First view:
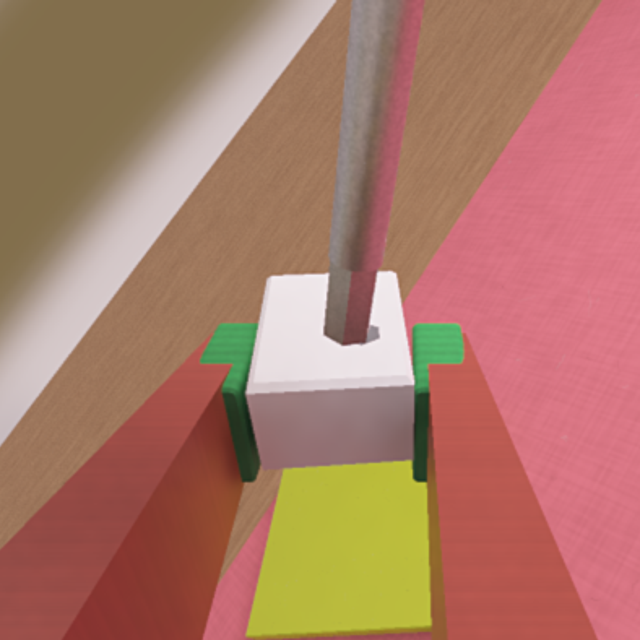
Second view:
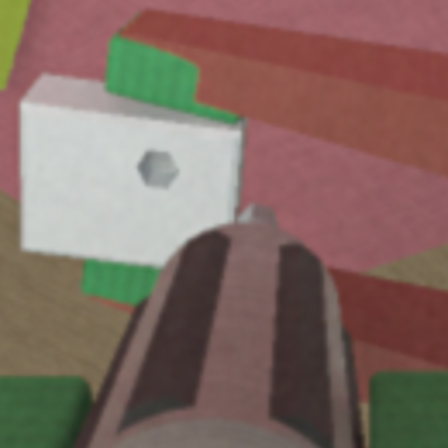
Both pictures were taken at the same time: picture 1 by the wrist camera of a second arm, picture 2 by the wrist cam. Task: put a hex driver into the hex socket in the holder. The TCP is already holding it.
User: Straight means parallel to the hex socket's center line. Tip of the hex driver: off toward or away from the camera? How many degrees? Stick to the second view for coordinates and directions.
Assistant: Away, 9°
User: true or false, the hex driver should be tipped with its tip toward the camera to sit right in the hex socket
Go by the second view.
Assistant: true
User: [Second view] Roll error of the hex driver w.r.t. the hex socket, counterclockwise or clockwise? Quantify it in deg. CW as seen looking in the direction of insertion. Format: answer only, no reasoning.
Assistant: 10° clockwise
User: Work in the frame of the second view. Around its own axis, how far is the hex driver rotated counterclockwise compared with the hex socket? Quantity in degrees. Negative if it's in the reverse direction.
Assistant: -10
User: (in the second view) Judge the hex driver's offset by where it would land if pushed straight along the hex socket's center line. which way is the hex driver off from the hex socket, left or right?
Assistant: right
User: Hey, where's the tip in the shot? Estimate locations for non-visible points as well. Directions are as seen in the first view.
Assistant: (346, 334)
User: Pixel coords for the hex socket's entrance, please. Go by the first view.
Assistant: (361, 333)
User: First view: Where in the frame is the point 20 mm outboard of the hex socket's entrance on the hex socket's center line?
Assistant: (354, 204)
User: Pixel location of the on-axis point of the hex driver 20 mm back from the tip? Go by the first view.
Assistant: (367, 164)
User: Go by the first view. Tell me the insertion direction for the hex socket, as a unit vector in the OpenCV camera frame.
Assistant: [-0.01, 0.77, 0.64]
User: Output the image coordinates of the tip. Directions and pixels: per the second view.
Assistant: (258, 221)
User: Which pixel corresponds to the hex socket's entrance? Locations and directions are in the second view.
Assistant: (157, 169)
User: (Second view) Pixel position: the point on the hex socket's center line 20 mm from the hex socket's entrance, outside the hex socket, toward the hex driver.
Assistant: (136, 220)
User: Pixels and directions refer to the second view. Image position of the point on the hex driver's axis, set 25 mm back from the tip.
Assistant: (252, 266)
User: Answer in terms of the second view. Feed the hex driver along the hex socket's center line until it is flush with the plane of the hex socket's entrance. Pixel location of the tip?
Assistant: (264, 195)
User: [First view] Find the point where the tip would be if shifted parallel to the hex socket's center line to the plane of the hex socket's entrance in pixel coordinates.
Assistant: (350, 402)
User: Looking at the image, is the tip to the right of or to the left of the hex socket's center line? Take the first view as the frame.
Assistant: Left
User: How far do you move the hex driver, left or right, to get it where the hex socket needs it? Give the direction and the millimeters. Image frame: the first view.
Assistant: 2.0 mm right
